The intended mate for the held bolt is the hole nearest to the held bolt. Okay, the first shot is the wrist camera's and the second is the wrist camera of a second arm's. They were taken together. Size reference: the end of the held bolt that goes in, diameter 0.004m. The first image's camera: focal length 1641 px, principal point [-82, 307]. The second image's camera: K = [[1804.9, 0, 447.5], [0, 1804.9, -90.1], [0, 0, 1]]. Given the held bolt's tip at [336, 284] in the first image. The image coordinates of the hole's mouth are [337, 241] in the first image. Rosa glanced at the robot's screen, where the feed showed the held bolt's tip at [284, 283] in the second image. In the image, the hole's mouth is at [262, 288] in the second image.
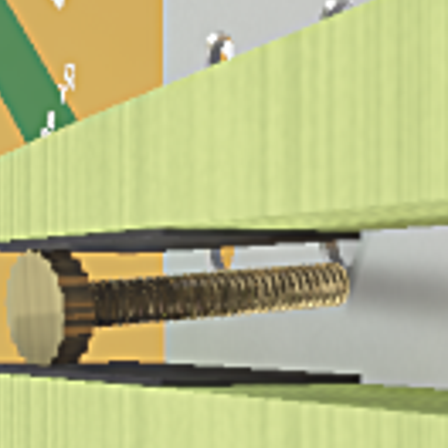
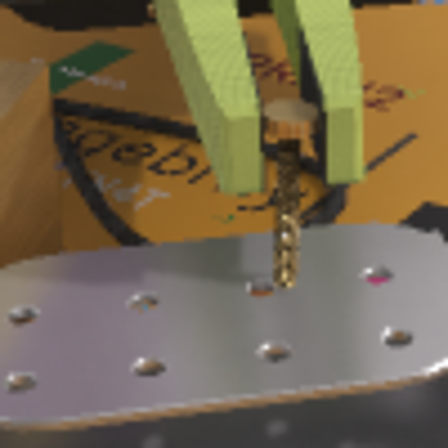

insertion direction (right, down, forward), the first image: [0.93, 0.00, 0.38]
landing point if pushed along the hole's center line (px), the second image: [284, 284]
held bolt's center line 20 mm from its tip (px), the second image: [288, 170]
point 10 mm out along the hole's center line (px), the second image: [259, 233]
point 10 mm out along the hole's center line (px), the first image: [239, 239]
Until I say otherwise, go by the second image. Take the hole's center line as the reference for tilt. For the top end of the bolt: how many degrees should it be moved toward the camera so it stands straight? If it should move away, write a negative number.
+3.1°
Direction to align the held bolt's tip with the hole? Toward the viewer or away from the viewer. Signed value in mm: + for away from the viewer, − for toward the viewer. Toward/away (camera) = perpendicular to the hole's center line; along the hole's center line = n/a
-0.6
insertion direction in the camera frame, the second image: [0.01, 0.94, 0.33]
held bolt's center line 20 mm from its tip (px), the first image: [141, 300]
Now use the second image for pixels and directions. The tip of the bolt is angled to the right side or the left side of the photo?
It is angled to the left side.
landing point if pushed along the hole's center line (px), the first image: [339, 284]
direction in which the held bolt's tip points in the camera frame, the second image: [-0.06, 0.96, 0.27]
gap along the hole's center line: 0.3 mm
